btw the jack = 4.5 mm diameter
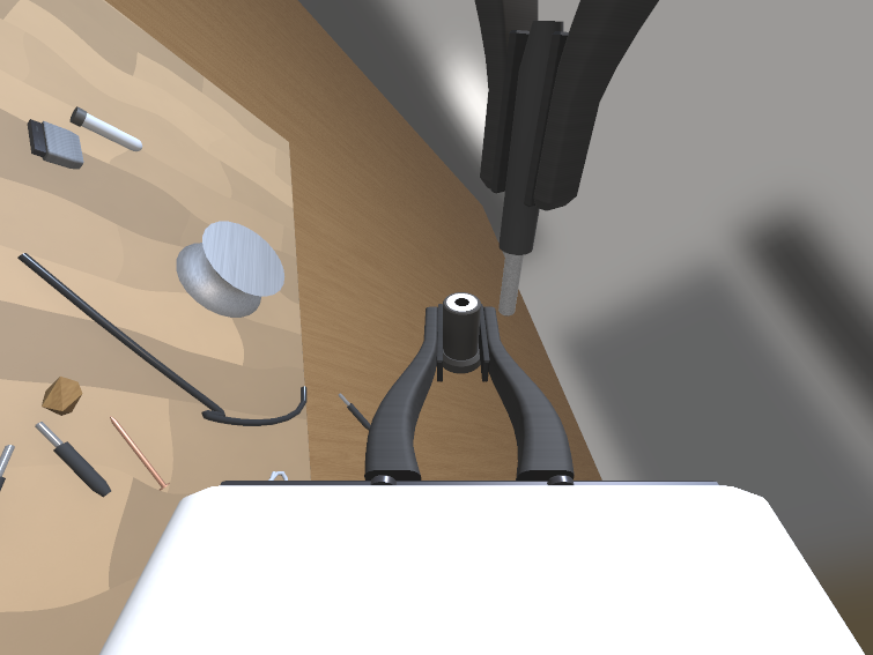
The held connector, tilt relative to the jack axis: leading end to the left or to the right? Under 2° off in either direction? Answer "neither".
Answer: neither
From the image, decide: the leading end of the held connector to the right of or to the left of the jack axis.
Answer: Right
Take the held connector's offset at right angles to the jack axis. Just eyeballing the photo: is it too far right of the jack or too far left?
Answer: It's too far right.
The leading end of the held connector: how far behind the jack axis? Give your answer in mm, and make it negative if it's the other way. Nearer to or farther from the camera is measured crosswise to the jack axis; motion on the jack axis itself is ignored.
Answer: -19.2
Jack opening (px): (461, 302)
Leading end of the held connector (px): (506, 312)
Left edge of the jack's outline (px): (454, 301)
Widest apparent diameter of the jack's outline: 15 px
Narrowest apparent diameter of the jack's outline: 8 px
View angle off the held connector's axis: 54°
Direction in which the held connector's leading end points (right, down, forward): [-0.02, 0.80, 0.59]
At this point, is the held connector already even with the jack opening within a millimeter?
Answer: No
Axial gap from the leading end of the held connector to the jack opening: 11.3 mm
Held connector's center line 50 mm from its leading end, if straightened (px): (533, 80)
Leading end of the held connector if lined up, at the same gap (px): (462, 270)
